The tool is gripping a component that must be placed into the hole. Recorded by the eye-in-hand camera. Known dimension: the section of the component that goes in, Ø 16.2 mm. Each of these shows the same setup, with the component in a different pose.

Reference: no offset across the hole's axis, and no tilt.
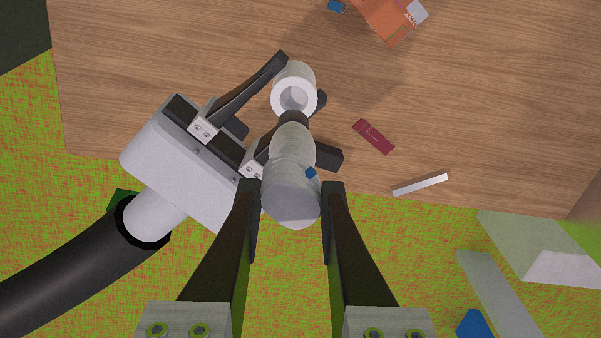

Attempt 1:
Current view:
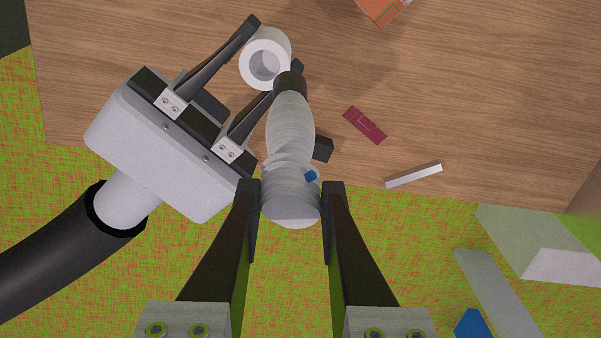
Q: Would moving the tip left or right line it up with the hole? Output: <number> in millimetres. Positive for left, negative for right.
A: 14.5

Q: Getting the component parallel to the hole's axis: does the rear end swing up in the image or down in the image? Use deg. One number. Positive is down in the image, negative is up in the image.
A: -20

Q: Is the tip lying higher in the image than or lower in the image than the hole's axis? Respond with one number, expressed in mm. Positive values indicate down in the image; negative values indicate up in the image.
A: 0.8
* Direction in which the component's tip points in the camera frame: [-0.01, -0.77, 0.64]

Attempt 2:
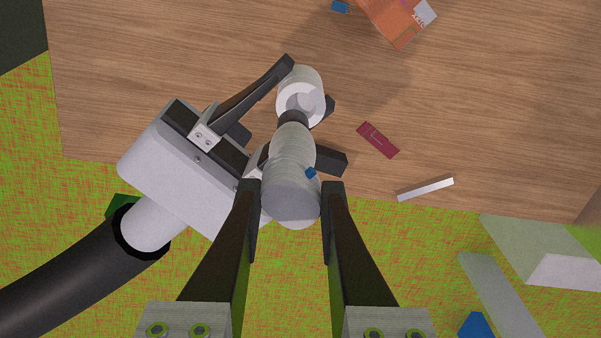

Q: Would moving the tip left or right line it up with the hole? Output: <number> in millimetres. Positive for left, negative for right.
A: -4.0

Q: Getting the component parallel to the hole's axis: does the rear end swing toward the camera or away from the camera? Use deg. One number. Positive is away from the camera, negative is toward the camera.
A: 0

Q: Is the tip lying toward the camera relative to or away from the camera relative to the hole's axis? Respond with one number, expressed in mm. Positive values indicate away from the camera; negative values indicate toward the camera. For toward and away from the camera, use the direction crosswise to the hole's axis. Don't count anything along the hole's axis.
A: 1.0
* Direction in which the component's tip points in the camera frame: [0.01, -0.51, 0.86]

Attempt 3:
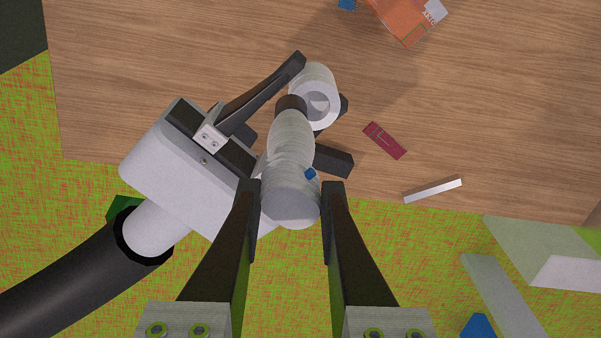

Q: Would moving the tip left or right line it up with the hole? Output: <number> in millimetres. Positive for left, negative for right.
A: -11.9

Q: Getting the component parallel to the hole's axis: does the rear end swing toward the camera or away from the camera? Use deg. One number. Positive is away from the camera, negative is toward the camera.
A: -8

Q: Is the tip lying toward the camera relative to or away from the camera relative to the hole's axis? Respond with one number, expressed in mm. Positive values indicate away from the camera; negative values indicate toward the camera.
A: -3.8
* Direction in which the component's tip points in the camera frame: [0.00, -0.62, 0.79]

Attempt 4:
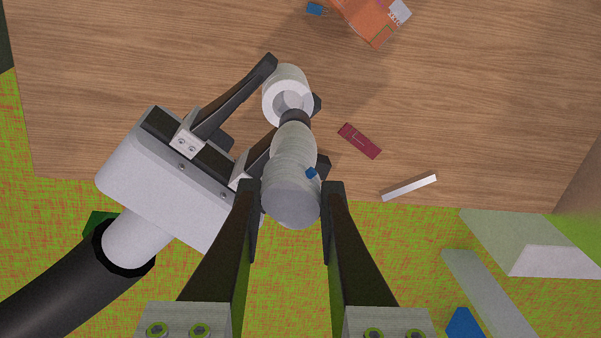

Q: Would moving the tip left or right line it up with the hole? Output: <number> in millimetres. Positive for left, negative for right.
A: 2.1

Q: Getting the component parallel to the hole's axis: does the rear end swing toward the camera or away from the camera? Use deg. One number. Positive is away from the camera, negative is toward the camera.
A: -1

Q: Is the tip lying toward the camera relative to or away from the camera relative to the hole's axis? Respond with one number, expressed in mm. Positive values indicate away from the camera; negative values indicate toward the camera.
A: 4.5
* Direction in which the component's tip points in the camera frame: [0.02, -0.51, 0.86]

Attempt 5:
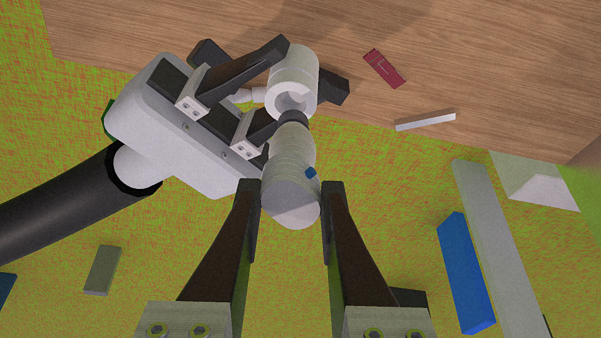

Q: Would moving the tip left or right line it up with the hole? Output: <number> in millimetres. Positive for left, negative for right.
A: 2.7

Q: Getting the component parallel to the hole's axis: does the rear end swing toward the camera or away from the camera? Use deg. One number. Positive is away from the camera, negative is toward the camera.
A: 18

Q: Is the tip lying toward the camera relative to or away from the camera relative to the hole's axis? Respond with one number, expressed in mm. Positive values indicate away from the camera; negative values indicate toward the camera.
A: 1.8
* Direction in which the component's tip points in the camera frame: [0.01, -0.51, 0.86]

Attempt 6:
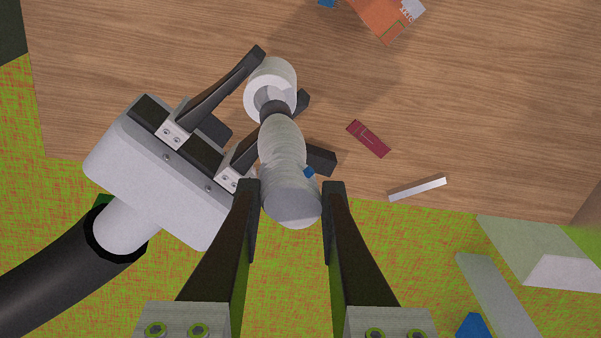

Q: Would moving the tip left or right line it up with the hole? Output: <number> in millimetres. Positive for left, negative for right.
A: 3.8

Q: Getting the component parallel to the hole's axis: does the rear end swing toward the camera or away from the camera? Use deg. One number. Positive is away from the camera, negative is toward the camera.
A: -4

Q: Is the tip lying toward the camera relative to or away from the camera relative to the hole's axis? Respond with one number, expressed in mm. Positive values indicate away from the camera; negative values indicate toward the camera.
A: 2.3
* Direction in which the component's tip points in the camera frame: [-0.13, -0.58, 0.81]

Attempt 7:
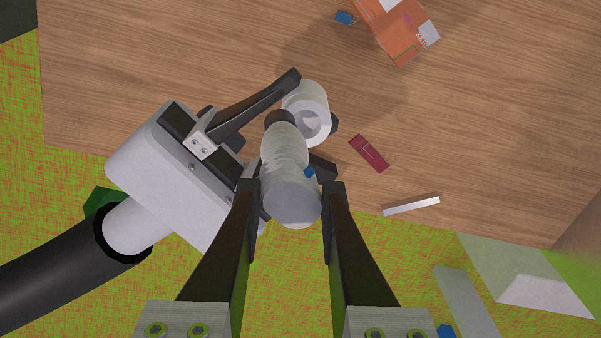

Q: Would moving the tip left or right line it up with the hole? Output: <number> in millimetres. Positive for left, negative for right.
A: -13.8

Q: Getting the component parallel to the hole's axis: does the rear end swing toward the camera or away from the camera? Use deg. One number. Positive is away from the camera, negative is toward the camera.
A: 0

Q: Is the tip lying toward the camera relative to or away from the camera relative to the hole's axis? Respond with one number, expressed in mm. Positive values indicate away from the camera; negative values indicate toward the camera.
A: -4.9
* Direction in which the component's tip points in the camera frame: [-0.09, -0.51, 0.86]
